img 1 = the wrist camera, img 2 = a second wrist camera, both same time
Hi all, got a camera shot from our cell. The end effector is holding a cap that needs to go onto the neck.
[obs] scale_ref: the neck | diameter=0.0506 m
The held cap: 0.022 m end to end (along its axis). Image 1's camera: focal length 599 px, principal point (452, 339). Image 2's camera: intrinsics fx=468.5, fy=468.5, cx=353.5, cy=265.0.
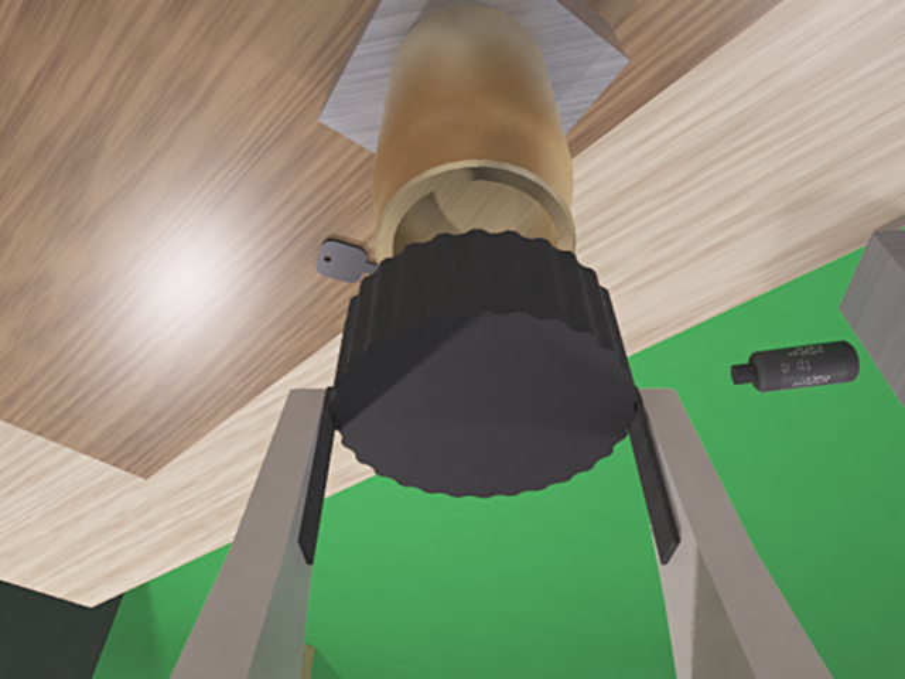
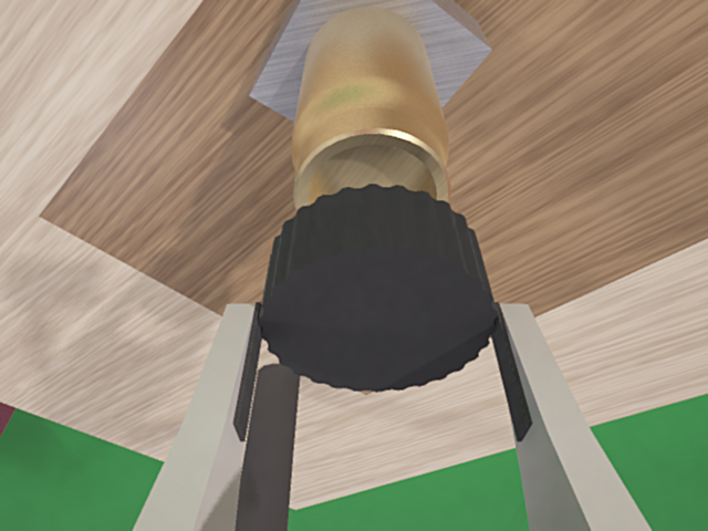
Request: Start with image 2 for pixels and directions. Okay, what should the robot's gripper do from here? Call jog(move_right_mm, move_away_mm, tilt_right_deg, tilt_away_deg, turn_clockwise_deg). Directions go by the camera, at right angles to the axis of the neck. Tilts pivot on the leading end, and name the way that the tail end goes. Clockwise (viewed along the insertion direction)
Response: jog(0.1, -0.2, 0, 0, 0)
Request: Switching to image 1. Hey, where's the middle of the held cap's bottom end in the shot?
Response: (479, 339)
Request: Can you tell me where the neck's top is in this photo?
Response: (475, 253)
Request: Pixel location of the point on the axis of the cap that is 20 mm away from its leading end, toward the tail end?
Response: (482, 414)
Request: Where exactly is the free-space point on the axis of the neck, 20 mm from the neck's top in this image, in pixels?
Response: (477, 308)
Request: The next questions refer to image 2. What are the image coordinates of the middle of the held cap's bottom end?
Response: (374, 269)
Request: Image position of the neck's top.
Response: (372, 201)
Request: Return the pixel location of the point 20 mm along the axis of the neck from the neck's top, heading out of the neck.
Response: (373, 243)
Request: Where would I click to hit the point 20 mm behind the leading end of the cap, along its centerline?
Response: (377, 327)
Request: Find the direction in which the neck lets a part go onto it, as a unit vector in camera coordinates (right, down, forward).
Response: [0.00, -0.72, 0.70]
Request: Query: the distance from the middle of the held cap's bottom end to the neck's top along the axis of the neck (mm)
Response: 30 mm
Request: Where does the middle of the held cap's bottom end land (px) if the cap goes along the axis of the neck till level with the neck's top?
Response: (371, 201)
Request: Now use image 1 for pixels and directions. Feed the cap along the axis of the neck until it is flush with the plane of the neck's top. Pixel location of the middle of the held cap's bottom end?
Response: (475, 253)
